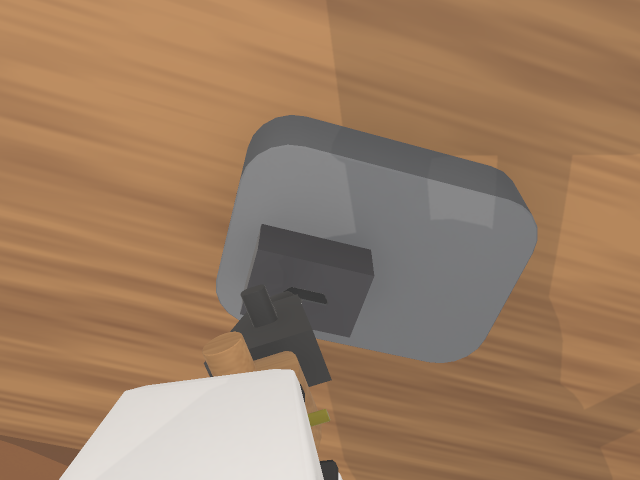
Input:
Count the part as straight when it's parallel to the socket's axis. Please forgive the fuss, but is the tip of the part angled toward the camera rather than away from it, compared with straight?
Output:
No

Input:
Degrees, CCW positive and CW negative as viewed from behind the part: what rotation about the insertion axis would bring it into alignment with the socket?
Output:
-35°

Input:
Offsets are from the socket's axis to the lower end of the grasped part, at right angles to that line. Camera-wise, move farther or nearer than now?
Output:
Farther

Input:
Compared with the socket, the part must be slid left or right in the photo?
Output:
Right

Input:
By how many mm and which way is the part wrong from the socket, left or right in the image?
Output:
5 mm left

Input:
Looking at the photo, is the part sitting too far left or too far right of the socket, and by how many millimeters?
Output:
Too far left, 5 mm
